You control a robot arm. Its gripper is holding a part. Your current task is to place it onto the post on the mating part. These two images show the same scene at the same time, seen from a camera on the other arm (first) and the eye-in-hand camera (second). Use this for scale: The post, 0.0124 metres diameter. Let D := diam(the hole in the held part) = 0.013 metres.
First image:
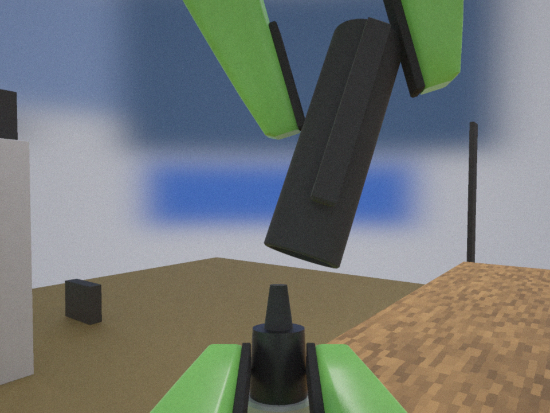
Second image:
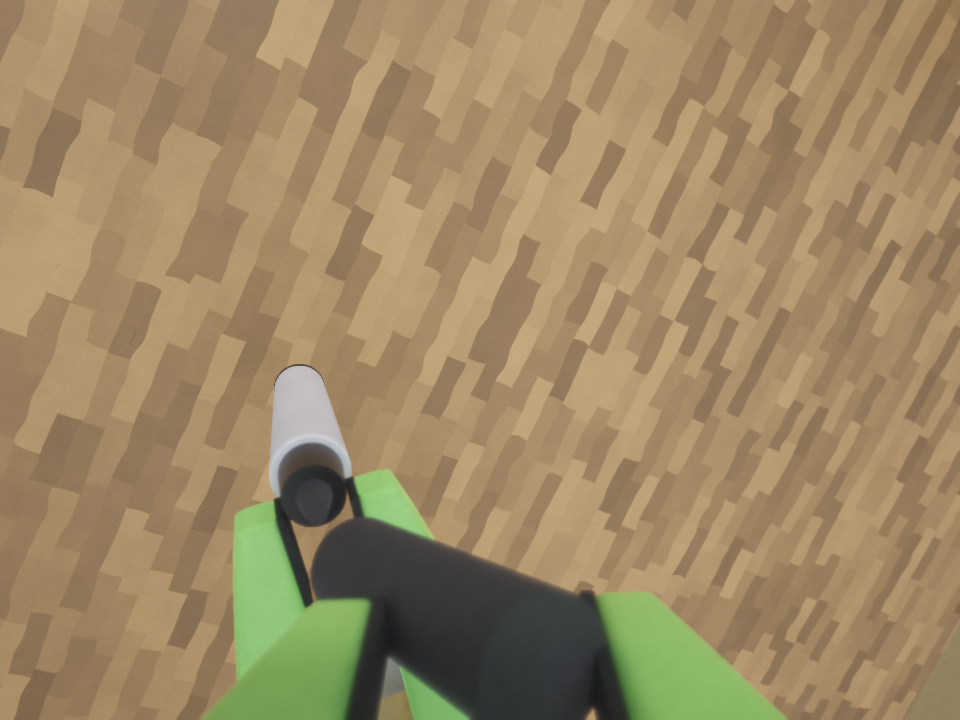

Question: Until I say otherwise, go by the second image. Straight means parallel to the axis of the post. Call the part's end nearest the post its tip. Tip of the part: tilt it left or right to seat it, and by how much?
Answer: Right by 18°

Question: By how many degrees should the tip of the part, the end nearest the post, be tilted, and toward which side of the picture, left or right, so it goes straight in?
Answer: 18° to the right

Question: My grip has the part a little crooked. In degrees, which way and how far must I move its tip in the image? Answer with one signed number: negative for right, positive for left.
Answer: -18°

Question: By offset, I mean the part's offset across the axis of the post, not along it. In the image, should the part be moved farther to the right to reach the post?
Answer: No

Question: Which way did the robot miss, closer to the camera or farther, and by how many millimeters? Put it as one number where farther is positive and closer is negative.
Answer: +7.7 mm

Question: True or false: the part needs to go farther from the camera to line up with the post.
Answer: False

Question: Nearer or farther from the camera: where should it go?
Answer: nearer

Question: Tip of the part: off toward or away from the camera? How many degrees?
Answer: Away, 7°

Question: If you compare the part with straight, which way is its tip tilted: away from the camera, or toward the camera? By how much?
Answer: Away from the camera, 7 degrees
